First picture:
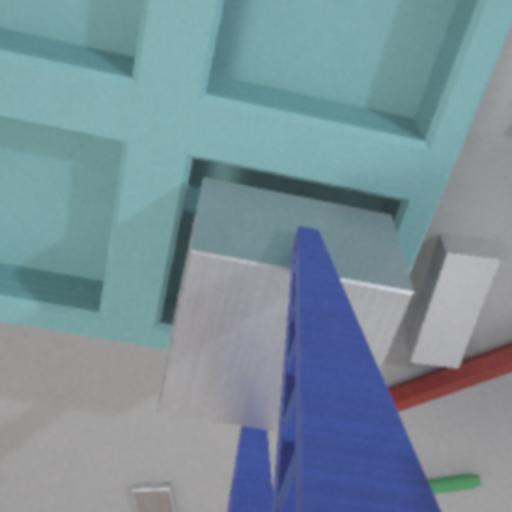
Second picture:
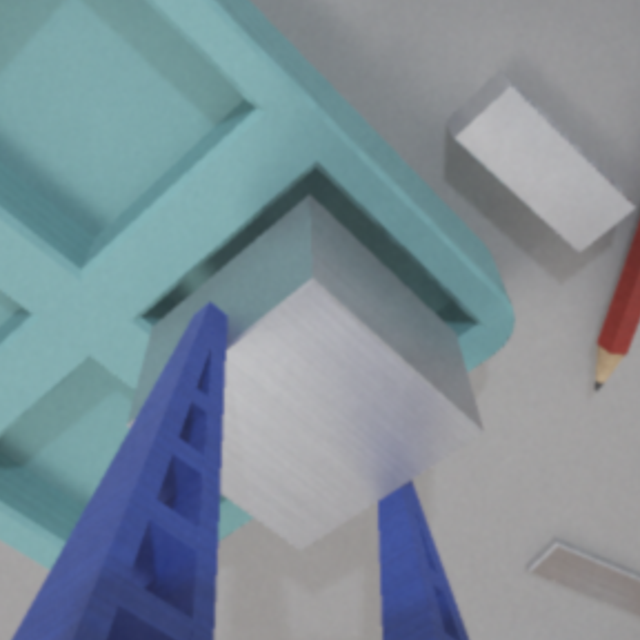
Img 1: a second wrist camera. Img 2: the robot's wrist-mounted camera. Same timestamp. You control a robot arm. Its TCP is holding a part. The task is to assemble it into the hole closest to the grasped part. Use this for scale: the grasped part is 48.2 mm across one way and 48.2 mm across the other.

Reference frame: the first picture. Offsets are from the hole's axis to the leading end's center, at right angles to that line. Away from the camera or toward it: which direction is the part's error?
Toward the camera.
